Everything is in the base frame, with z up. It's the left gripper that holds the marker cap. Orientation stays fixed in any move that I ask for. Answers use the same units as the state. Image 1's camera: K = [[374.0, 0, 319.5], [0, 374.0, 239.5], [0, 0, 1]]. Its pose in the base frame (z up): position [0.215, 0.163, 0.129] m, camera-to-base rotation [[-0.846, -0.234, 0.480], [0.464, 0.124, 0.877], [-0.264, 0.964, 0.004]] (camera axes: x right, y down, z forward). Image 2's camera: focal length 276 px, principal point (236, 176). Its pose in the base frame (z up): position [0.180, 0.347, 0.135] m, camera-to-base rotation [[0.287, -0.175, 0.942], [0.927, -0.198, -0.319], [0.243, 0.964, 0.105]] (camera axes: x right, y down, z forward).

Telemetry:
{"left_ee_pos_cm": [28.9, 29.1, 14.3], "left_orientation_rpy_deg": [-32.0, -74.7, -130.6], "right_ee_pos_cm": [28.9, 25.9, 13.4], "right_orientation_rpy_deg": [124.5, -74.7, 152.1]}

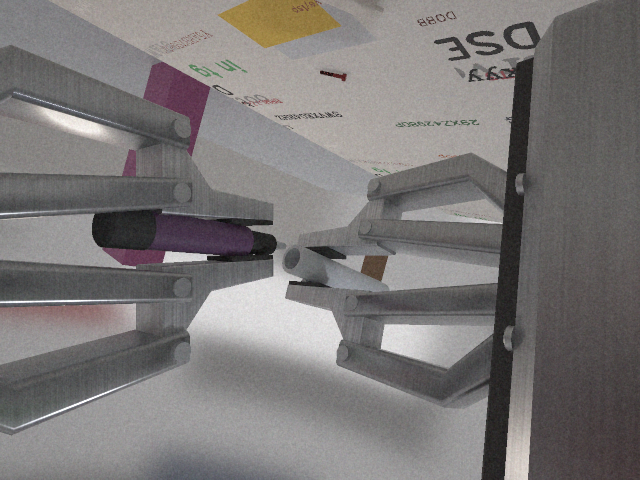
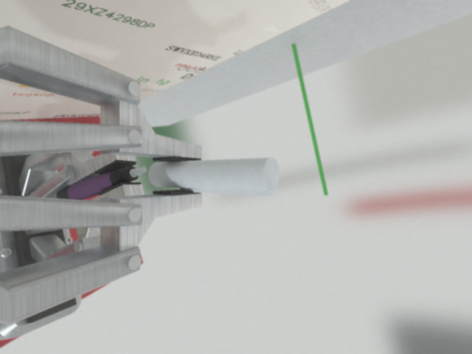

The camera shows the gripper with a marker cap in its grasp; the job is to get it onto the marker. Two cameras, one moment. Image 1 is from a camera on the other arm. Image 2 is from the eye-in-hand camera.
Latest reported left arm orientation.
[-32.0, -74.7, -130.6]

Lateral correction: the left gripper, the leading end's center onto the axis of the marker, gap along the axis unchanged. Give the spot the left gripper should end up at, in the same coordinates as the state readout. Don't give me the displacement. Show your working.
Now at [28.9, 29.1, 14.3]
Move by [0.0, 0.0, -0.4]
x: 28.9 + 0.0 = 28.9
y: 29.1 + 0.0 = 29.1
z: 14.3 - 0.4 = 13.9
Answer: [28.9, 29.1, 13.9]
